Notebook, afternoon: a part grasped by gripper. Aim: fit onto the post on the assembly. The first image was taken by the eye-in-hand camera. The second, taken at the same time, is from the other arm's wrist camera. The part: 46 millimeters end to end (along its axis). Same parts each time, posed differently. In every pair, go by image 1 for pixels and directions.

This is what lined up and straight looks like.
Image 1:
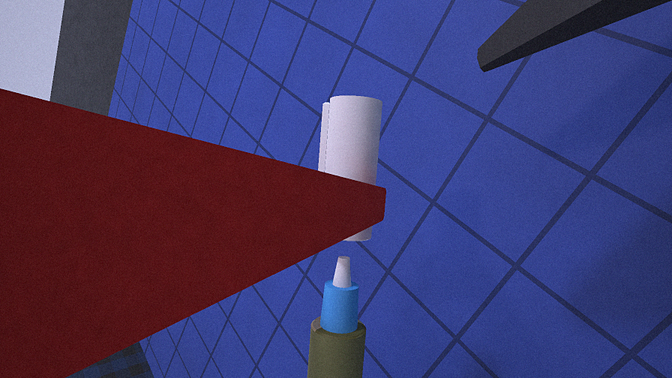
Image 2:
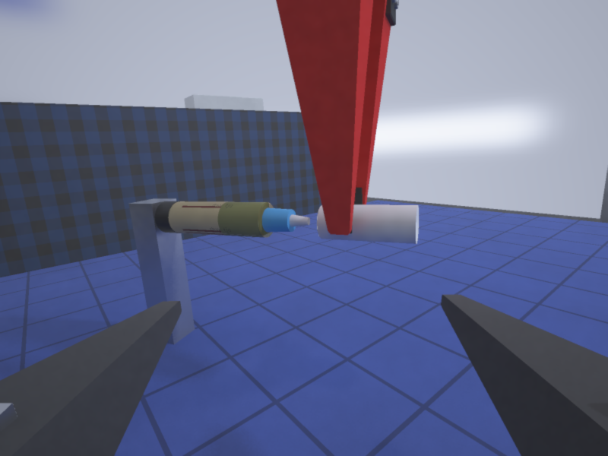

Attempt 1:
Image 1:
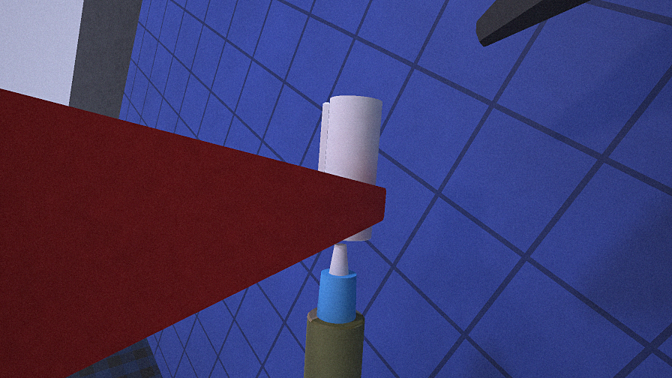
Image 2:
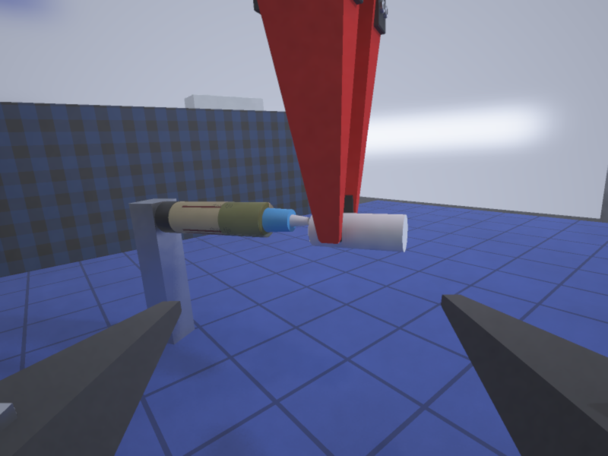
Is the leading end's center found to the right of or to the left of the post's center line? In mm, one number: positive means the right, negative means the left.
1.5

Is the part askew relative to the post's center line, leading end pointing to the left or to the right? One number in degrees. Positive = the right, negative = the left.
-1

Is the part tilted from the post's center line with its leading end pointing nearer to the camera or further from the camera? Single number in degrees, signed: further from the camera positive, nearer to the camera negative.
1

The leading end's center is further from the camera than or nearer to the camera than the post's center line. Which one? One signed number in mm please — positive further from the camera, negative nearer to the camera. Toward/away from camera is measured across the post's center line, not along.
4.8

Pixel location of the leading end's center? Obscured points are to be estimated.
(345,235)

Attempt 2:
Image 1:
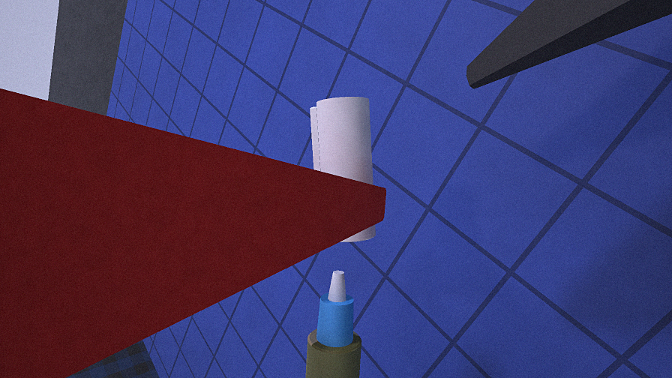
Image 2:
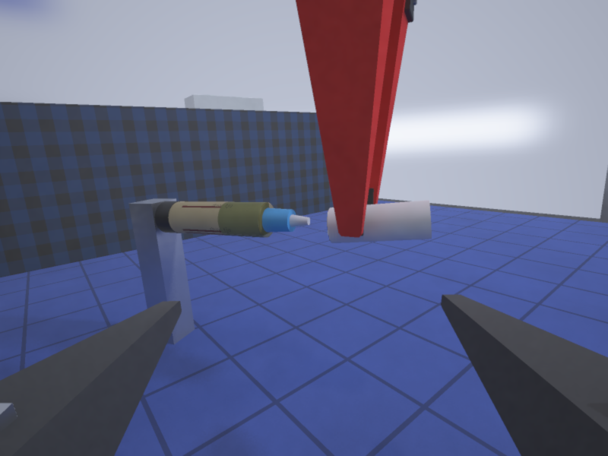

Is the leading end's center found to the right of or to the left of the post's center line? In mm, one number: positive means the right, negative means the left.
3.3

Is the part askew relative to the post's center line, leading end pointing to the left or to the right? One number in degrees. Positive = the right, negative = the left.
7

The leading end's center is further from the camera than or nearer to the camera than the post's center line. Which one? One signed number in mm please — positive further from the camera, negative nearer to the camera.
-1.3

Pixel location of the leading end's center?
(350,236)

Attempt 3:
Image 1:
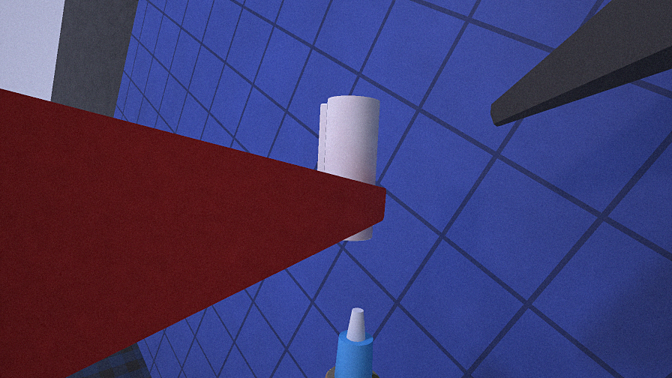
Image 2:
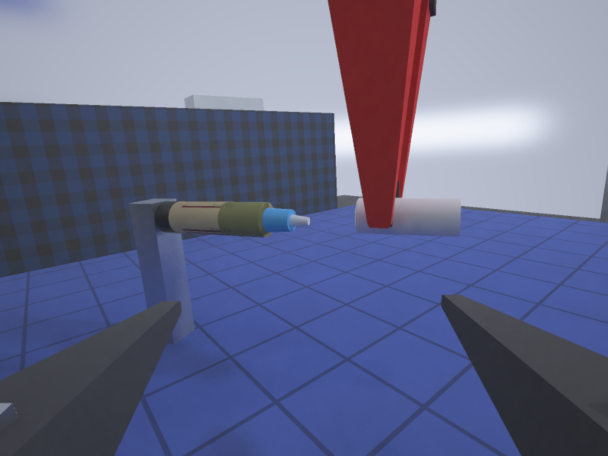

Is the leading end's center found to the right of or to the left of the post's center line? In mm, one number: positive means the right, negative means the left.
-5.6

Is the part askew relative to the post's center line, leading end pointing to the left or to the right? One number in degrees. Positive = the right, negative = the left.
1

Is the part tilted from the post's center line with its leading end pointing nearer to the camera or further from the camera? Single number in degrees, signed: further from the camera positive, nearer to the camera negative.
0

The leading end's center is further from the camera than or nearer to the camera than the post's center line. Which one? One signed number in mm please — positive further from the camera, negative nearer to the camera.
1.2

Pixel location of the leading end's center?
(346,235)
